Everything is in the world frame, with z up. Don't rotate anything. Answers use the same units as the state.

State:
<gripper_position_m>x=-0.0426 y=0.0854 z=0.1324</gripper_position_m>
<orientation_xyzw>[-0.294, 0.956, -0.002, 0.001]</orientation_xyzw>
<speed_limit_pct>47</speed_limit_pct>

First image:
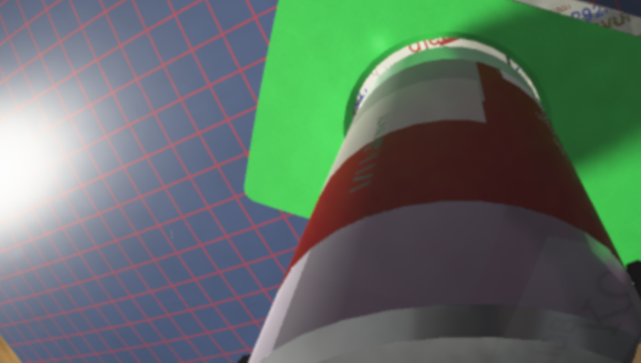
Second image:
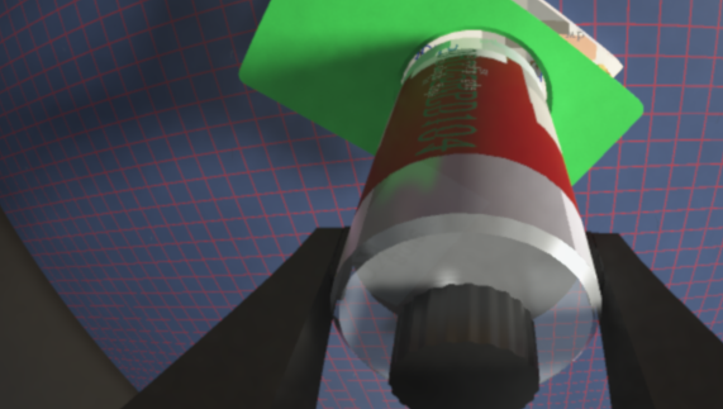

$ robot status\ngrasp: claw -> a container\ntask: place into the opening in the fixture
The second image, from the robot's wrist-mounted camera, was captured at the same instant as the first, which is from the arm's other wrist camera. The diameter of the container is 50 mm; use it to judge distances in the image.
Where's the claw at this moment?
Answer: x=-0.0426 y=0.0854 z=0.1324
